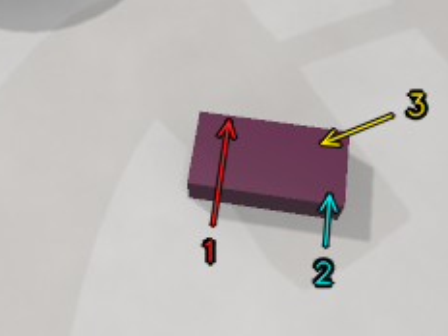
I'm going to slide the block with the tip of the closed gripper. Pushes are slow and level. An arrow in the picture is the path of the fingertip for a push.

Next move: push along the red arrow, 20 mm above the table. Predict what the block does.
It slides, and turns clockwise by about 50° (seen from above).
